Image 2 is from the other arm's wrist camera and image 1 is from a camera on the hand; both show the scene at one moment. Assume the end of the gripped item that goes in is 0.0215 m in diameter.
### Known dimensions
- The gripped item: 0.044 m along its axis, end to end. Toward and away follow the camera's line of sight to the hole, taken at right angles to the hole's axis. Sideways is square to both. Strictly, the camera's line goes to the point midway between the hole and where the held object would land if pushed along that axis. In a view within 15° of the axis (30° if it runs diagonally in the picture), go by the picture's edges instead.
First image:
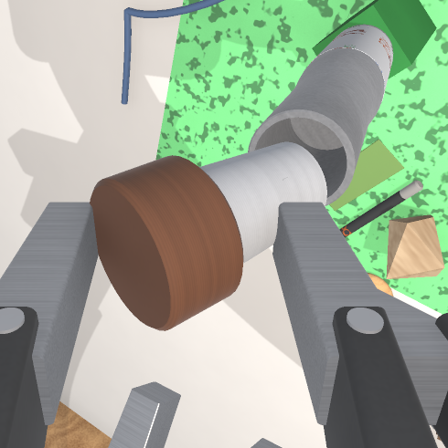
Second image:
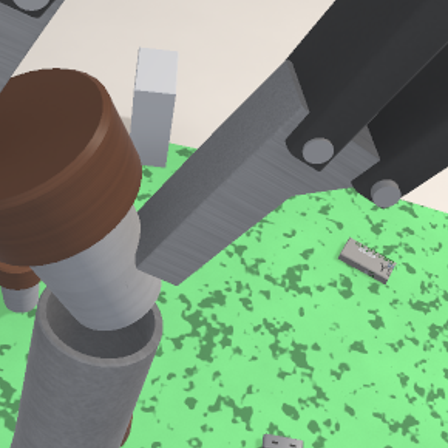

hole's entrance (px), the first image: [298, 162]
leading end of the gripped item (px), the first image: [294, 182]
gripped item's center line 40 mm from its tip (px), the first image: [144, 249]
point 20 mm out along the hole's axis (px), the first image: [279, 195]
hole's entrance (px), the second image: [101, 314]
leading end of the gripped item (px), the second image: [114, 288]
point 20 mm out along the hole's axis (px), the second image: [121, 243]
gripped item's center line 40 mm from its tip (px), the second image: [26, 147]
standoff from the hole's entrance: 9.2 mm
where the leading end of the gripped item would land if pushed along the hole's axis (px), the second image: [105, 320]
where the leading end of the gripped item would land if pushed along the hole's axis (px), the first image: [301, 168]

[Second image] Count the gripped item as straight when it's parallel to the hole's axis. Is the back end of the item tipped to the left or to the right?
left

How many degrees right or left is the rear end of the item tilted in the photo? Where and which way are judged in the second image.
29° left.

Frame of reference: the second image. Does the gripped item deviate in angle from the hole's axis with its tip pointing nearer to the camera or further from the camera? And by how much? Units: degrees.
further, 14°

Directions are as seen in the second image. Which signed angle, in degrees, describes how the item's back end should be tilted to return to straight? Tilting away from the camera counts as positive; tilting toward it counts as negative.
+14°

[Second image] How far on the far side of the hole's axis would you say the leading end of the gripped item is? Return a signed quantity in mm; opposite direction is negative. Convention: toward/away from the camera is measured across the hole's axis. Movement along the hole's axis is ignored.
-1.0

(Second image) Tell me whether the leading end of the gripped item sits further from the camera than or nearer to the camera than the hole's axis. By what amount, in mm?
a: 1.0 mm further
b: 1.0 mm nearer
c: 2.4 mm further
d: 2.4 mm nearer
b

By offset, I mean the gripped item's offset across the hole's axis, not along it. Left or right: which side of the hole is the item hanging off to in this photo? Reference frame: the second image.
right

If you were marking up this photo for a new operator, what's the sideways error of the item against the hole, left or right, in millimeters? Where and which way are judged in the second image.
Right, 1.2 mm
